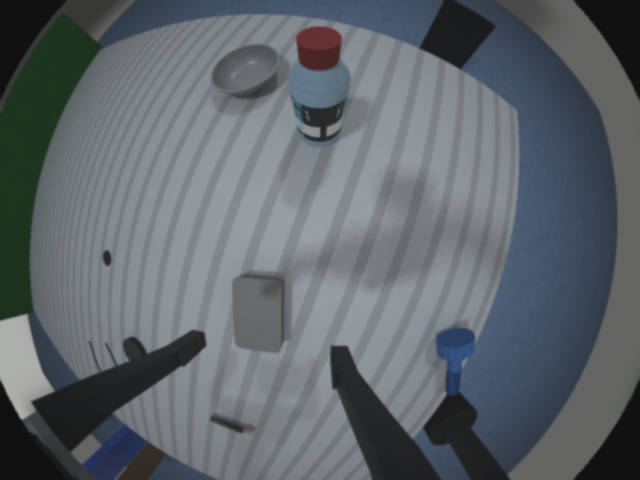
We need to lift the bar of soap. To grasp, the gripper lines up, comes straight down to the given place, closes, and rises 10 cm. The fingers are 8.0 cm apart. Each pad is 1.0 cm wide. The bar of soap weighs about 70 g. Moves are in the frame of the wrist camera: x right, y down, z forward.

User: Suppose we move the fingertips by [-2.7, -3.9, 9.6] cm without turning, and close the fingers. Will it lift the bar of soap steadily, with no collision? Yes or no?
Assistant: No

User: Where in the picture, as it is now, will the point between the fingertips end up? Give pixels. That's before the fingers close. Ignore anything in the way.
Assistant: [259, 265]

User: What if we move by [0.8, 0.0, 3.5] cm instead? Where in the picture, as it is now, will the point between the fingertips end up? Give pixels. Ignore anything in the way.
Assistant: [285, 327]

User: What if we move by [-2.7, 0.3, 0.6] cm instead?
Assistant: [227, 343]

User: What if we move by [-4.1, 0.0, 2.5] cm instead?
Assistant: [220, 327]

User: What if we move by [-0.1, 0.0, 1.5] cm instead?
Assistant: [267, 337]
